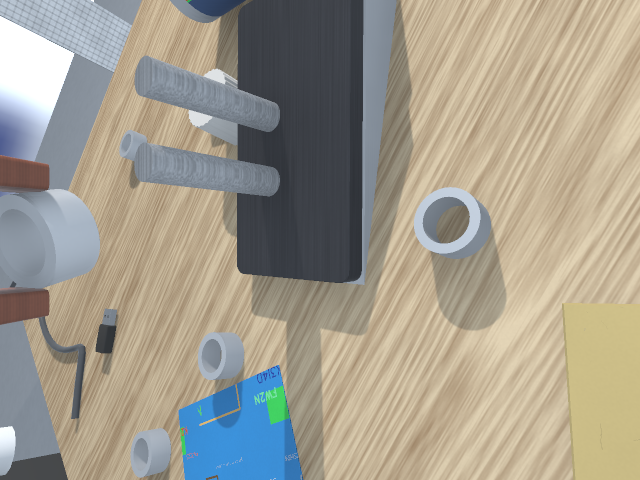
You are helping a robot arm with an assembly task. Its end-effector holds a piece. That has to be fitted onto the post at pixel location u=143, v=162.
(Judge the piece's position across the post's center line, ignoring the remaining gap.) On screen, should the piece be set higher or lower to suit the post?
higher
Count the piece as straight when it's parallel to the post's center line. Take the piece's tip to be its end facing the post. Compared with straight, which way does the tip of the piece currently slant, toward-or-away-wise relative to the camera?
Away from the camera
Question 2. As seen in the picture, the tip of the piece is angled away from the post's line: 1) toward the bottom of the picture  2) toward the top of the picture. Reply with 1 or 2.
2
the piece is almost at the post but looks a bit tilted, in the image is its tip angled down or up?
its tip is angled up.
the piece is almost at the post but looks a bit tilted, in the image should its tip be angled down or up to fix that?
its tip should be angled down.
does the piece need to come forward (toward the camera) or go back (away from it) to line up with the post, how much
back, 23.6 mm
